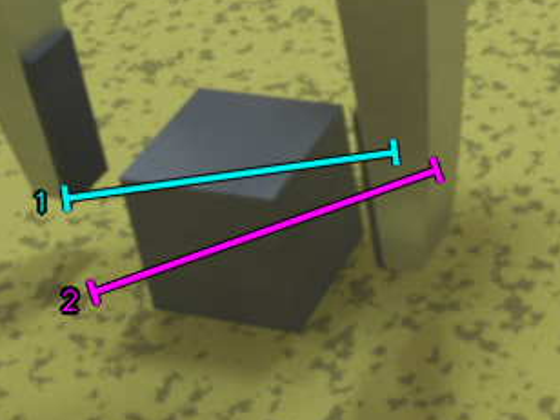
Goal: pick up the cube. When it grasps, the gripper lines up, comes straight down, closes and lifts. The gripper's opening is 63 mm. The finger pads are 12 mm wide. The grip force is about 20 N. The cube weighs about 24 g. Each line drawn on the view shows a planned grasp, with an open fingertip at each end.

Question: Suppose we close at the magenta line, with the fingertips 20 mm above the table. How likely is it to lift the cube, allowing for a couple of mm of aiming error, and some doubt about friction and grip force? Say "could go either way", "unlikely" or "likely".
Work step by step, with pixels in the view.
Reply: Open fingertips: [93, 292] and [436, 169]
Way in: clear.
The fingers overlap it by 9 mm from their tips.
They meet a corner or a slope.
That's too steep for friction to hold.
Answer: unlikely
